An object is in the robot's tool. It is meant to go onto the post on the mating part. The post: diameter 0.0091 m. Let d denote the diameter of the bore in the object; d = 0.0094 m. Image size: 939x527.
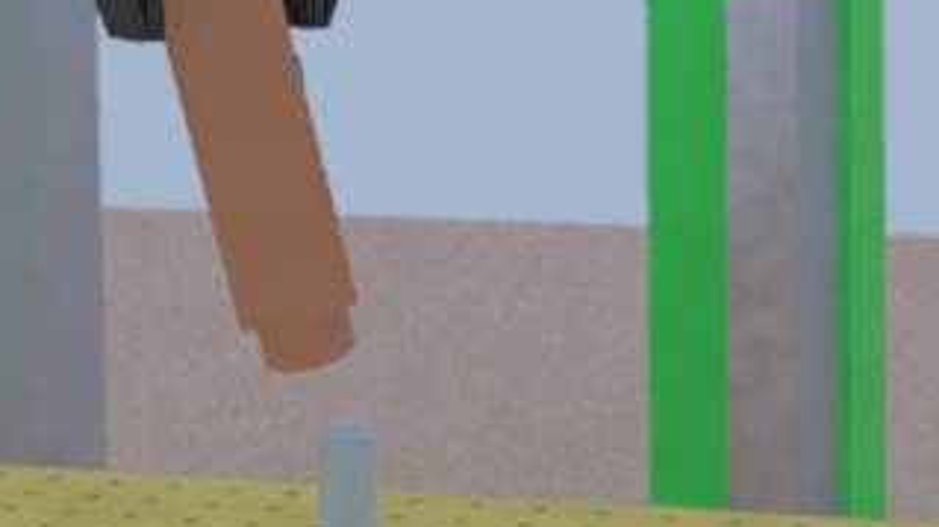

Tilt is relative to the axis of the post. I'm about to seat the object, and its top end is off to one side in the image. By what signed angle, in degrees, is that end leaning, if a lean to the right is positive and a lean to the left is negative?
-13°
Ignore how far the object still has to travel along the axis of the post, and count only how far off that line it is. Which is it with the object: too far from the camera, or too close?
Too close to the camera, 10.2 mm.
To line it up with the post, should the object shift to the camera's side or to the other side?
the other side
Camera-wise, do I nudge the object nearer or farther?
farther
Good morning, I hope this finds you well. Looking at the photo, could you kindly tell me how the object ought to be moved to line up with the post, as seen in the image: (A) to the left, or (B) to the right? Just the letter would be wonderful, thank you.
B
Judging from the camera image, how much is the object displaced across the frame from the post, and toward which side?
5.3 mm toward the left
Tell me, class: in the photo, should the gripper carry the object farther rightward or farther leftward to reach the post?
It should carry it farther rightward.
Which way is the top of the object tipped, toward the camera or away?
toward
